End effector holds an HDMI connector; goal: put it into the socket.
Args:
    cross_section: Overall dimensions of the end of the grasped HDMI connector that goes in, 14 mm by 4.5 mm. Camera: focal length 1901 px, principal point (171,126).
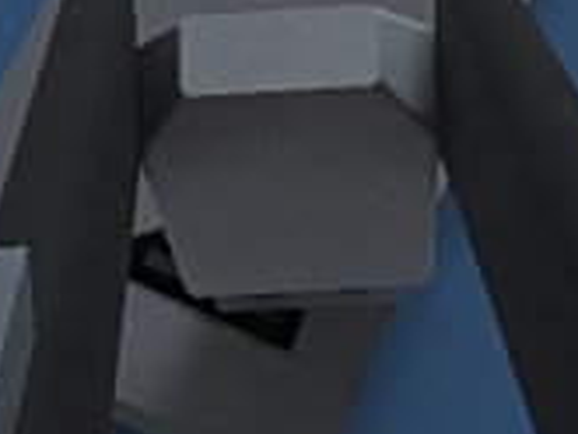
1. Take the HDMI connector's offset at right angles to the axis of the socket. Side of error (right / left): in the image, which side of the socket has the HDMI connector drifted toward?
Right

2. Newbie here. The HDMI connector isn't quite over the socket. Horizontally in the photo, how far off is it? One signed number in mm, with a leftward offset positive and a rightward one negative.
-7 mm

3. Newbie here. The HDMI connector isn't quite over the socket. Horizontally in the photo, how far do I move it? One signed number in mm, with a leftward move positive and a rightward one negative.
+7 mm

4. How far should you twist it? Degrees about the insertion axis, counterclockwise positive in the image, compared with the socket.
-27

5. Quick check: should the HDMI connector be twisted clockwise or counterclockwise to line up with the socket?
clockwise

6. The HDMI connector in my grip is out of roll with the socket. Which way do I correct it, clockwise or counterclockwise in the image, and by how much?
Clockwise, by 27°.

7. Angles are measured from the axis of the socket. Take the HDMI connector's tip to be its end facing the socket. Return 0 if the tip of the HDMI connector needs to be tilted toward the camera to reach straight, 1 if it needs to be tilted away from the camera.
1

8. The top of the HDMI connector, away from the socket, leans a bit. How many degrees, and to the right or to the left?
4° to the left
